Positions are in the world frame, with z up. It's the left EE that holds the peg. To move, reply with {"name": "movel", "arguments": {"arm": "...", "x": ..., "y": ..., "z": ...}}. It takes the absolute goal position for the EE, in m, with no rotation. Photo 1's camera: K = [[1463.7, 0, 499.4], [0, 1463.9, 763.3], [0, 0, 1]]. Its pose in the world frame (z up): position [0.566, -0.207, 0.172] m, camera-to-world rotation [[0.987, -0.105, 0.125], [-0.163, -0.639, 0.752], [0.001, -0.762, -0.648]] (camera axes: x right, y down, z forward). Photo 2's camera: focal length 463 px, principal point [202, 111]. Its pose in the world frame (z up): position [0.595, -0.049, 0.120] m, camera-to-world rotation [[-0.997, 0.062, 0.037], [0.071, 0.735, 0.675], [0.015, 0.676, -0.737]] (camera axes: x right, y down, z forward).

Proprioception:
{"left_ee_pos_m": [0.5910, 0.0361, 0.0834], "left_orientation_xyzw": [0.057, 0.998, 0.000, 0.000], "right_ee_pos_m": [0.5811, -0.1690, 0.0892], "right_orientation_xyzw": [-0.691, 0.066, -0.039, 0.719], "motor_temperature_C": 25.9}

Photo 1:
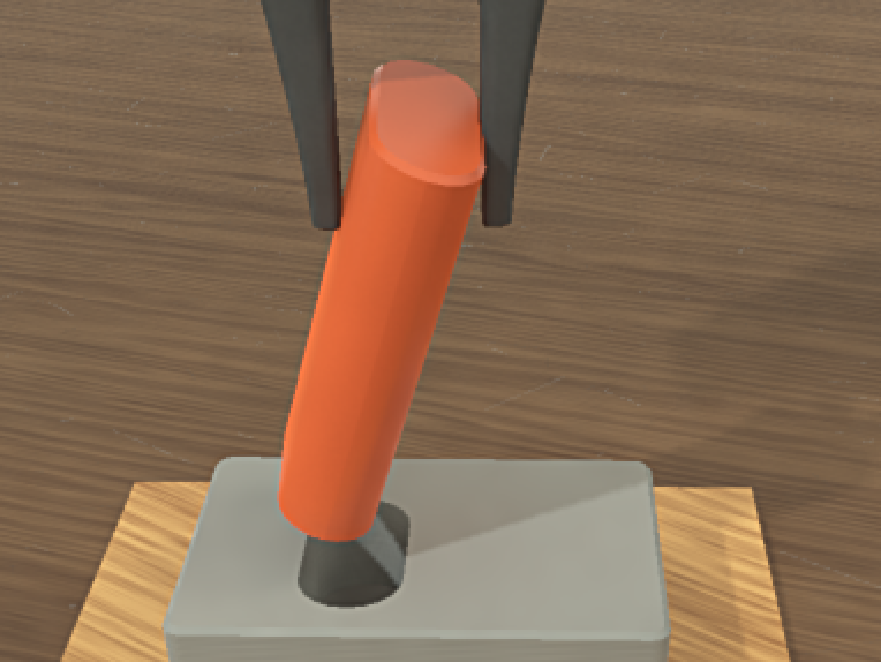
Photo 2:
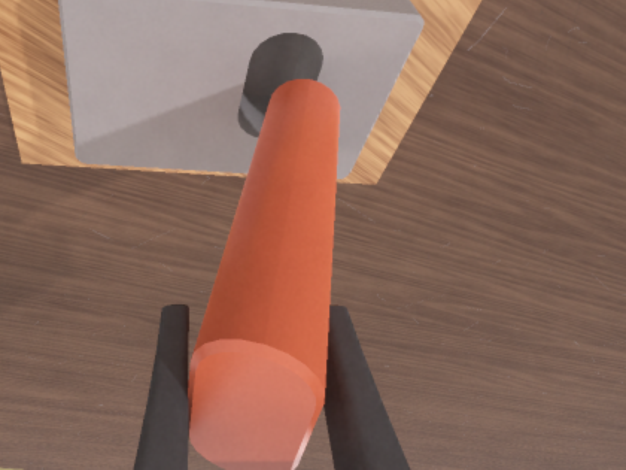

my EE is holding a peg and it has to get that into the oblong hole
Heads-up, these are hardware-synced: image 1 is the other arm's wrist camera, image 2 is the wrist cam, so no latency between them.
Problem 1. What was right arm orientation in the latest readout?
[-0.691, 0.066, -0.039, 0.719]
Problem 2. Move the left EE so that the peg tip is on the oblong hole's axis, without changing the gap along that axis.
{"name": "movel", "arguments": {"arm": "left", "x": 0.5949, "y": 0.0296, "z": 0.0834}}
